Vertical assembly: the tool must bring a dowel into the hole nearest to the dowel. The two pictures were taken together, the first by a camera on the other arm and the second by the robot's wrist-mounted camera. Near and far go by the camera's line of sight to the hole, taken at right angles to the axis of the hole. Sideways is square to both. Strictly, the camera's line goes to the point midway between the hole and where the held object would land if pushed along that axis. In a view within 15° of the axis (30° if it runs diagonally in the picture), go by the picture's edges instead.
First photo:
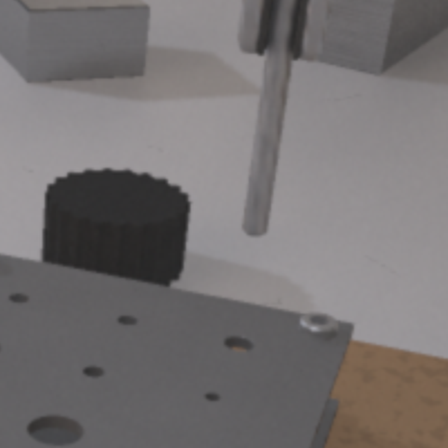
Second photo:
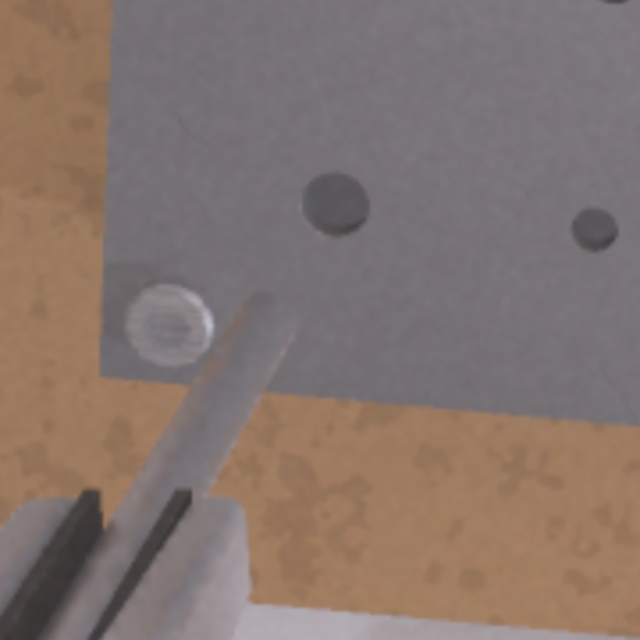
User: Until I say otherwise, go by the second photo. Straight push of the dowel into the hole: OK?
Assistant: Yes. It's lined up and straight, so guide it straight in.

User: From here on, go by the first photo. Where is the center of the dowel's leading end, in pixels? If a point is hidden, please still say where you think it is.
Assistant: [254, 233]

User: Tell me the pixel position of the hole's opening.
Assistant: [239, 343]

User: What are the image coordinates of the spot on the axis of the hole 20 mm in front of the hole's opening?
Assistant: [256, 230]

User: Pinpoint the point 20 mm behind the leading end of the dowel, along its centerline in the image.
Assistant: [272, 108]

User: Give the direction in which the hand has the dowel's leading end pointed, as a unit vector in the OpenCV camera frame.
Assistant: [-0.06, 0.80, 0.59]

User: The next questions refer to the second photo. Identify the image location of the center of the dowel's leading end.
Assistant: [269, 315]

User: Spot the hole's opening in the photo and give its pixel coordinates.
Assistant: [334, 205]

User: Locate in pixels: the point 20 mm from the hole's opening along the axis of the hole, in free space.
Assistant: [265, 322]

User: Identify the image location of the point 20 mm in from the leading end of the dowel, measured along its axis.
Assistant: [184, 464]

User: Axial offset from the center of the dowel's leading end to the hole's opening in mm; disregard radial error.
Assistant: 19.6 mm

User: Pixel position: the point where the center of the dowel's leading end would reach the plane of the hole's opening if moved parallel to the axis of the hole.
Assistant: [336, 201]

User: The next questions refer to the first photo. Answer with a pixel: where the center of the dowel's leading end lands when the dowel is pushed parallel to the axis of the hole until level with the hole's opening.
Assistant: [237, 343]
